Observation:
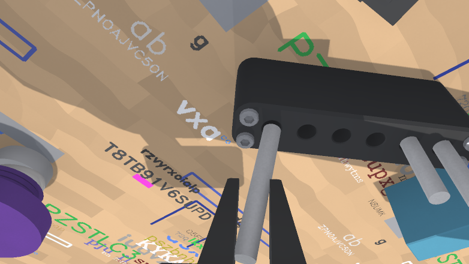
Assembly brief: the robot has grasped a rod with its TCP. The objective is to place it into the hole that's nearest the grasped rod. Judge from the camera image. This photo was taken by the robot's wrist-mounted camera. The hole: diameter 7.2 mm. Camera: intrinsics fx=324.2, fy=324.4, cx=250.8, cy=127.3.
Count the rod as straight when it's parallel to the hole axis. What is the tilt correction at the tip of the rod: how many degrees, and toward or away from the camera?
7° away from the camera
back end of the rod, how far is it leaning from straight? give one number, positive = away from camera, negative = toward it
+7°
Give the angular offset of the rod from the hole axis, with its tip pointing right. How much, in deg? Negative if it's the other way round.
12
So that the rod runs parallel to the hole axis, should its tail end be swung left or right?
Right
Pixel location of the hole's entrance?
(271, 128)
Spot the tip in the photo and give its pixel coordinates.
(272, 130)
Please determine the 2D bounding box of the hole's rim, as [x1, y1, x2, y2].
[262, 121, 281, 135]
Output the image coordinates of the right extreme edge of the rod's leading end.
(280, 130)
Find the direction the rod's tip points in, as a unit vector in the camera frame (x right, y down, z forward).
[0.20, -0.72, 0.67]
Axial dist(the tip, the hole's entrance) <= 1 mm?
Yes
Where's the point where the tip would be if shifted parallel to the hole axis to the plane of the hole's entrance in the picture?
(272, 128)
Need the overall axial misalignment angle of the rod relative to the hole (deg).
13
